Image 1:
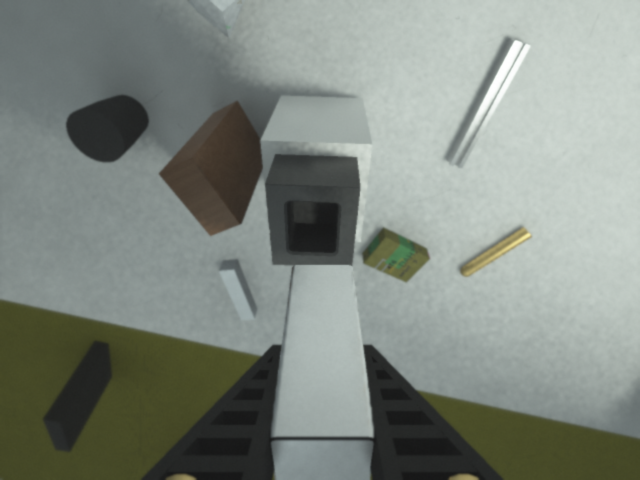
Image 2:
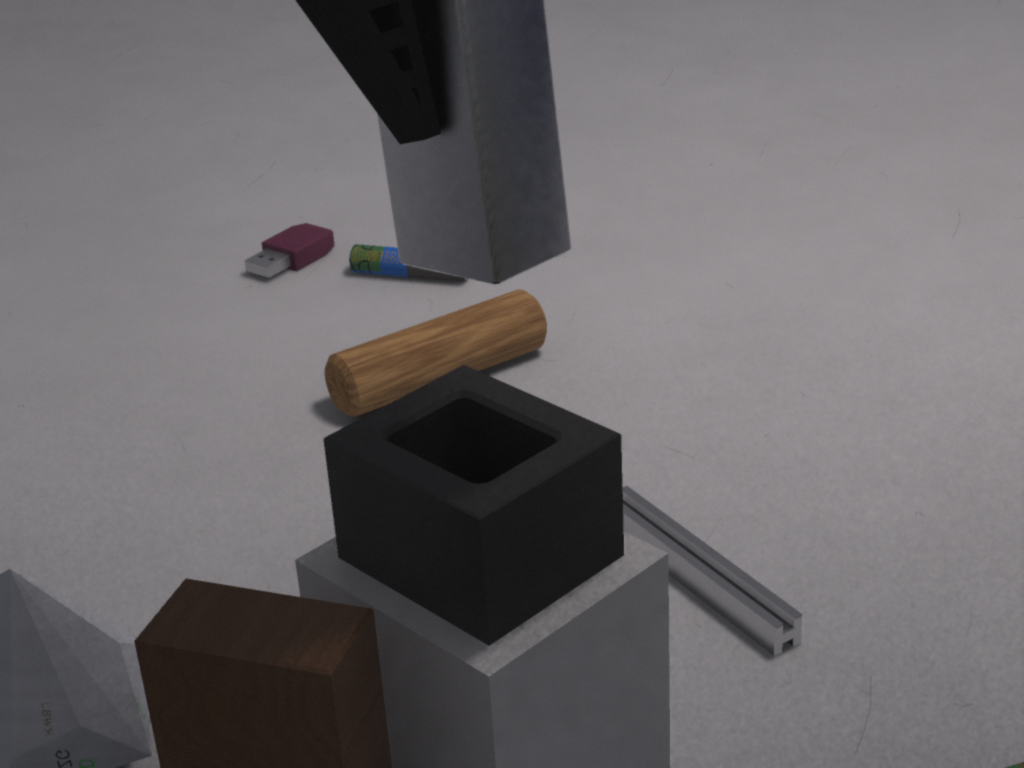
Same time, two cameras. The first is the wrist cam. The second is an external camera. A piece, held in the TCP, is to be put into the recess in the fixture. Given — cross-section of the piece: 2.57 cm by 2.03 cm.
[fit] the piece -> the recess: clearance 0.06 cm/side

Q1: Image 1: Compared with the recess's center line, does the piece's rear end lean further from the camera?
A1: no
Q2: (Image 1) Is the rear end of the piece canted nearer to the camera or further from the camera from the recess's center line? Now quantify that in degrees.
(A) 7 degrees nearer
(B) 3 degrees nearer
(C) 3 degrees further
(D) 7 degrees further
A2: A
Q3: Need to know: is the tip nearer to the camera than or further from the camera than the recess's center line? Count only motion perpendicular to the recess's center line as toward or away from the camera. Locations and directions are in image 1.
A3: further
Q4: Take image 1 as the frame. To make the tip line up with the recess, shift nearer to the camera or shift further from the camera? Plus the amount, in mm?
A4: 1.2 mm nearer
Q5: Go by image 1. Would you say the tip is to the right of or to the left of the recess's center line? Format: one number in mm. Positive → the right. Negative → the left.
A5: +5.5
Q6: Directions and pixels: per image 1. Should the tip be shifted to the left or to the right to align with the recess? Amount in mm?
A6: 5.5 mm left
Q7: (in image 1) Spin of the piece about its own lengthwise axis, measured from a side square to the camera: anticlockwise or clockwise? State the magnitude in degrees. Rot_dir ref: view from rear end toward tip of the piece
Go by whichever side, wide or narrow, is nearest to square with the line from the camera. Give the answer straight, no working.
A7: 0 degrees
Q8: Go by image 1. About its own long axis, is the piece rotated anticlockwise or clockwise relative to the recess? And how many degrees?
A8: 1 degree anticlockwise
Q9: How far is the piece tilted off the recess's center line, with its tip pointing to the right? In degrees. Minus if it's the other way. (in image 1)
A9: -1
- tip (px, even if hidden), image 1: (322, 294)
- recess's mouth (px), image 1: (312, 230)
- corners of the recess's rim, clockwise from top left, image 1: (286, 202), (338, 204), (335, 254), (288, 252)
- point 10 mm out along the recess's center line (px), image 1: (311, 244)
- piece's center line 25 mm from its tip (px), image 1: (322, 351)
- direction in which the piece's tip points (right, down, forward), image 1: [0.00, -0.52, 0.85]
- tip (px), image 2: (485, 257)
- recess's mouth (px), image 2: (471, 434)
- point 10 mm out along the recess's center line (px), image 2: (467, 389)
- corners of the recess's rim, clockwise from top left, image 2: (382, 433), (462, 390), (560, 435), (480, 482)
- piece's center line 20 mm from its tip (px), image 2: (471, 150)
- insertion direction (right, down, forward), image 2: [0.05, 0.87, 0.49]
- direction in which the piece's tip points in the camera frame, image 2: [0.12, 0.91, 0.39]
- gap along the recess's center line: 35.7 mm
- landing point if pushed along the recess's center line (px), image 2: (496, 425)
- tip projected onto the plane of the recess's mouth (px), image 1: (325, 233)
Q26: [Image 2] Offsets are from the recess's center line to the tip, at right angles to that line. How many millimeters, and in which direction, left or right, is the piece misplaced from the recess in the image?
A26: 5.0 mm, right
